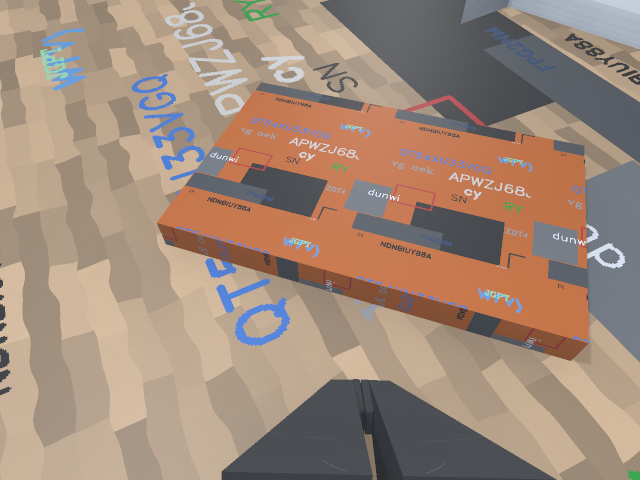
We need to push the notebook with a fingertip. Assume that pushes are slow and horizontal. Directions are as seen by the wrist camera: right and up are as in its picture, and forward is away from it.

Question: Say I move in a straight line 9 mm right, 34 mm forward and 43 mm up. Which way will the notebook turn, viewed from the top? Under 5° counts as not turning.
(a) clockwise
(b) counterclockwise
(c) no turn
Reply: c

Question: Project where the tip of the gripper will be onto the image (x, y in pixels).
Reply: (376, 242)

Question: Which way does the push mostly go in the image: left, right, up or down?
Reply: up

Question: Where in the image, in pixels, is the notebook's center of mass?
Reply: (383, 192)
